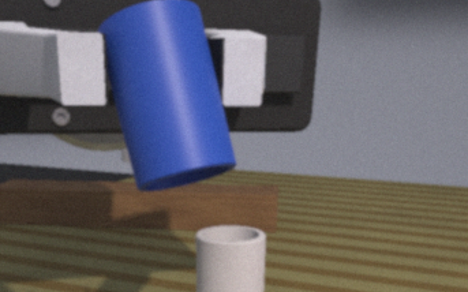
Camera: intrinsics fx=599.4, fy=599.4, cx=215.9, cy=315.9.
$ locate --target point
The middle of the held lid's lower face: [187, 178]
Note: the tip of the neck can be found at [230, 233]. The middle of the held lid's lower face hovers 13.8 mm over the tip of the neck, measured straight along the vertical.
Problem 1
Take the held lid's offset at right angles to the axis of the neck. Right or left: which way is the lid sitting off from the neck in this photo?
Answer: left
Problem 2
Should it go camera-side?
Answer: No.
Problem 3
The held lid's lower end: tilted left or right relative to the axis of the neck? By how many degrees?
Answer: 14° right
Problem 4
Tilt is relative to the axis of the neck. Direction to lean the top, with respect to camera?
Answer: Toward the camera.
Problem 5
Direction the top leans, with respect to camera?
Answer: Away from the camera.
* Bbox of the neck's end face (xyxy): [196, 225, 265, 243]
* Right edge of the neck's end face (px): [265, 233]
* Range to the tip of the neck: 13.5 cm
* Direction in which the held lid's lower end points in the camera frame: [0.24, 0.97, 0.10]
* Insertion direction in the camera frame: [-0.01, 0.92, 0.38]
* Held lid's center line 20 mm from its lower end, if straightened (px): [186, 69]
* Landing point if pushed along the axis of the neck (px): [188, 246]
